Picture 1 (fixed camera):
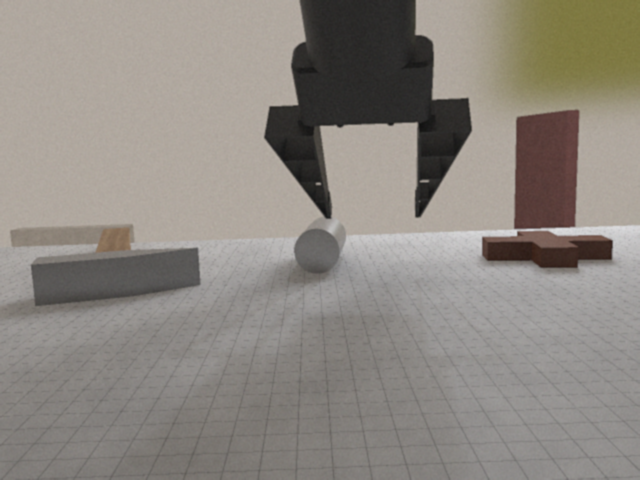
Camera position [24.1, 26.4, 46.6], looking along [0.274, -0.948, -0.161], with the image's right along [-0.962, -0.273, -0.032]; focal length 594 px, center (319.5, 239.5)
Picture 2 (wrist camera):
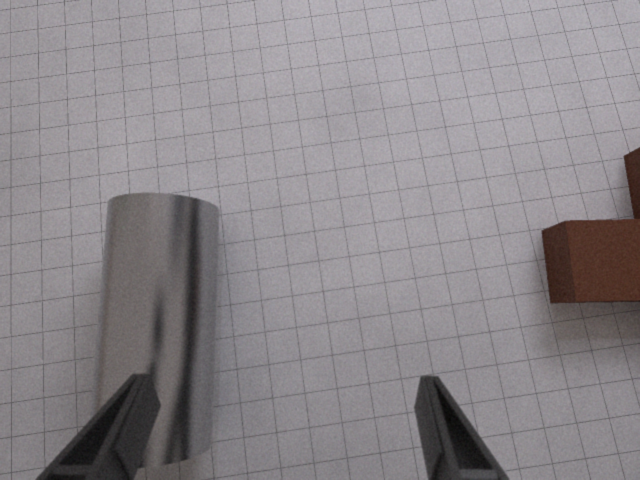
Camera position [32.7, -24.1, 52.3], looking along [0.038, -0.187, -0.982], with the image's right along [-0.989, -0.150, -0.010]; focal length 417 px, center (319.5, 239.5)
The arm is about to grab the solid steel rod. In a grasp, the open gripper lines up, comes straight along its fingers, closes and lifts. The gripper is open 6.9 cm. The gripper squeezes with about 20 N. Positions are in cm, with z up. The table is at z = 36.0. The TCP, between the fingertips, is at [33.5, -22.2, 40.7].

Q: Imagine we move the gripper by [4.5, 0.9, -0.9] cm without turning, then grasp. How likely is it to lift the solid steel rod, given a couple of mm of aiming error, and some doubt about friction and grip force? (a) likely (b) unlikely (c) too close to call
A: b
